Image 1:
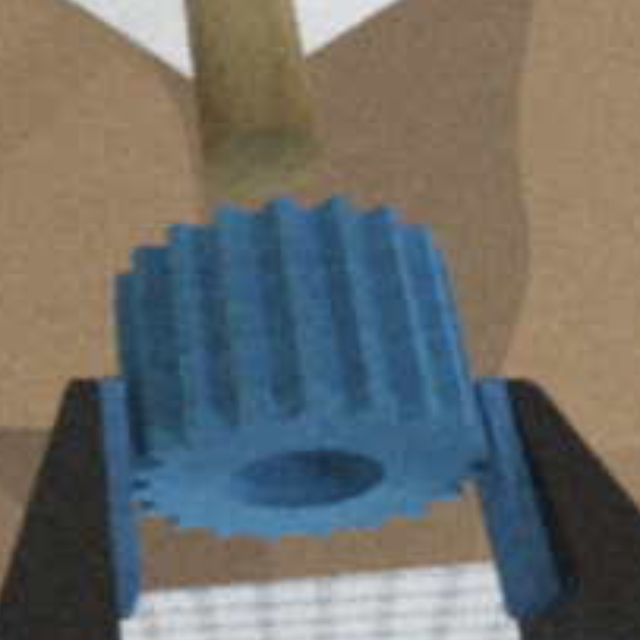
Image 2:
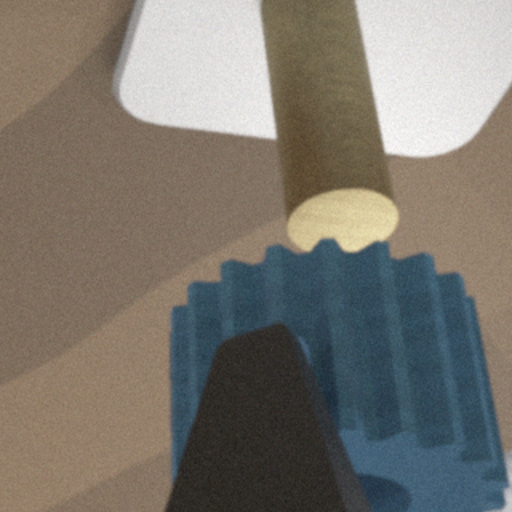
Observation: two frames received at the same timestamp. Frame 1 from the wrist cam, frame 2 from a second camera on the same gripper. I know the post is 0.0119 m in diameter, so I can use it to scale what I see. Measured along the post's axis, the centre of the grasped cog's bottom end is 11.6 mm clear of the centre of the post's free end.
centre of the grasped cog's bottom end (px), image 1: (274, 284)
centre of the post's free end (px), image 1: (263, 163)
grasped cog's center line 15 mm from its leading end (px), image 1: (296, 427)
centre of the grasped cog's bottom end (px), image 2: (318, 324)
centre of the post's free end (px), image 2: (342, 223)
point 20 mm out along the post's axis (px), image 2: (368, 382)
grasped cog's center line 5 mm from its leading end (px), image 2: (323, 365)
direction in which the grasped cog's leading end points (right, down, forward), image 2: [0.04, -0.82, 0.57]
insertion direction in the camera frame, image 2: [0.02, -0.81, 0.59]
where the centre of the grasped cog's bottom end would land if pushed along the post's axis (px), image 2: (306, 236)
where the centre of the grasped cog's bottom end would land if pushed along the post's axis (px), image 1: (259, 189)
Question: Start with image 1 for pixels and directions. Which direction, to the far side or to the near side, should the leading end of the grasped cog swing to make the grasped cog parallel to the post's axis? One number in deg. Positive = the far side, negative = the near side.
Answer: 2.0
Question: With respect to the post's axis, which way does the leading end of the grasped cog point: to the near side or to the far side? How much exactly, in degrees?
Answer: 2.0° to the near side
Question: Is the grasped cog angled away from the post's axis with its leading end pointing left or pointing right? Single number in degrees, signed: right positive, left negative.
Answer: 0.4
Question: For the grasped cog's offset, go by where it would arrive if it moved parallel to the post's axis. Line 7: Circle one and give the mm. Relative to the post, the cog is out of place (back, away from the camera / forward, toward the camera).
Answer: Back, away from the camera, 4 mm
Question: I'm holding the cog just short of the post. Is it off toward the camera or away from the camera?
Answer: It's off away from the camera.
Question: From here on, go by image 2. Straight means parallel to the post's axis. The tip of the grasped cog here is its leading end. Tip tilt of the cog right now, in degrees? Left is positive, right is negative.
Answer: -1.8°
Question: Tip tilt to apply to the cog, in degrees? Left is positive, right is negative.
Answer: +1.8°
